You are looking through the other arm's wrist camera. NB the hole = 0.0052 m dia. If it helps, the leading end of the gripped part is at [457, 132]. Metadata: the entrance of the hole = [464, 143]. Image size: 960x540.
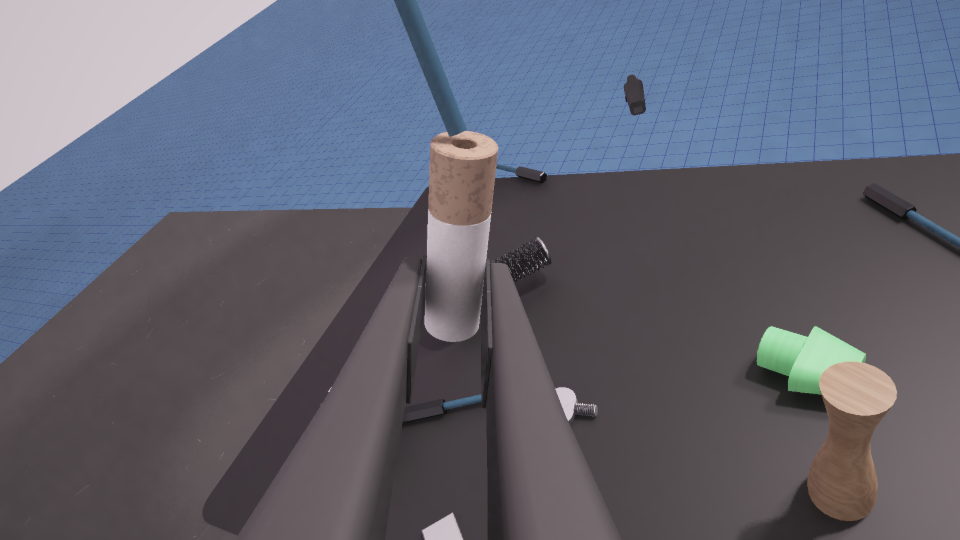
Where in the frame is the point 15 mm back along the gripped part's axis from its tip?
[429, 61]
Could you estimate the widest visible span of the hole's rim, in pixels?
24
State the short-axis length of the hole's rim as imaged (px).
10
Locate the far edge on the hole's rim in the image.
[464, 138]
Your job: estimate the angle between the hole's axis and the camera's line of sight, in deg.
67
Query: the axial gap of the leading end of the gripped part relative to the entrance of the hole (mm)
1.8
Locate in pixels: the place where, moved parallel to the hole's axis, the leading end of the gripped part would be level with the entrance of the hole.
[457, 140]
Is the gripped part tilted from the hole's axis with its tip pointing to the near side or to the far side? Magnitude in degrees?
13 deg to the near side
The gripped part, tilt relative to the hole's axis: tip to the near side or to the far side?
near side
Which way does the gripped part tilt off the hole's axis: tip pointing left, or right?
right
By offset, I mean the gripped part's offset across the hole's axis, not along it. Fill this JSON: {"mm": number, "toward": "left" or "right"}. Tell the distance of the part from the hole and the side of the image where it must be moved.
{"mm": 1.5, "toward": "right"}
